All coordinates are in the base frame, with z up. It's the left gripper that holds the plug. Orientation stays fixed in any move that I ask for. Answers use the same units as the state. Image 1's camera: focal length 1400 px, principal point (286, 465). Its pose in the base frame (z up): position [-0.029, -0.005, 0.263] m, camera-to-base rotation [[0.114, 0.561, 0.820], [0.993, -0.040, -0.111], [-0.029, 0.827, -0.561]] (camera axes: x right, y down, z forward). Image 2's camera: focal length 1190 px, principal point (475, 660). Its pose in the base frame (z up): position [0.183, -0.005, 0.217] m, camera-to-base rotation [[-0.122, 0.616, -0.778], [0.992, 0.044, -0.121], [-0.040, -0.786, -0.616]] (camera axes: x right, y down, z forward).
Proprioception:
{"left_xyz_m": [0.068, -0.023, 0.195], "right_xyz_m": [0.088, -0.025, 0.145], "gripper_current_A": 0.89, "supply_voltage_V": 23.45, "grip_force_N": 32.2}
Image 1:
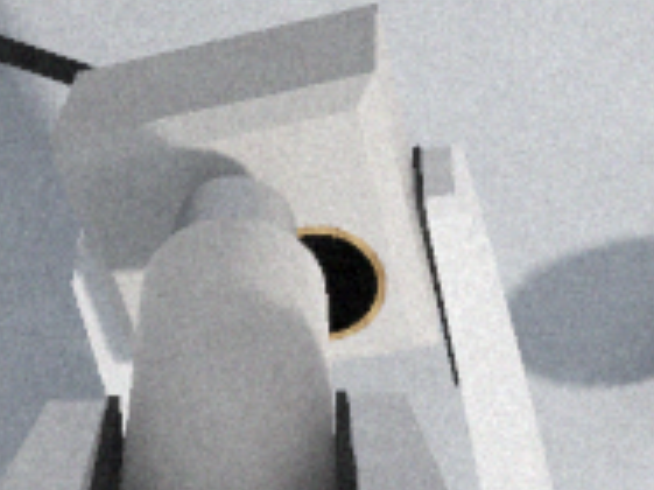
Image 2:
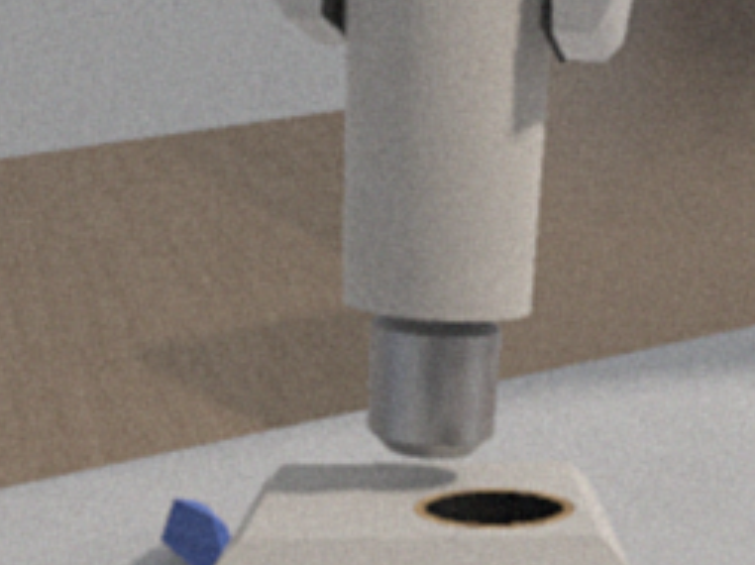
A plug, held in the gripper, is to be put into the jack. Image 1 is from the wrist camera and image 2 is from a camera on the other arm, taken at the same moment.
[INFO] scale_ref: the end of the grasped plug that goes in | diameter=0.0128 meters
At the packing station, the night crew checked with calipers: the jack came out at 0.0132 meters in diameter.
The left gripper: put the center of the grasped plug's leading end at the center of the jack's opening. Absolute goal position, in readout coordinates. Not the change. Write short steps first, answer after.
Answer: Now at [0.068, -0.023, 0.195]
Move by [0.011, 0.008, 0.000]
x: 0.068 + 0.011 = 0.079
y: -0.023 + 0.008 = -0.015
z: 0.195 + 0.000 = 0.195
Final answer: [0.079, -0.015, 0.195]
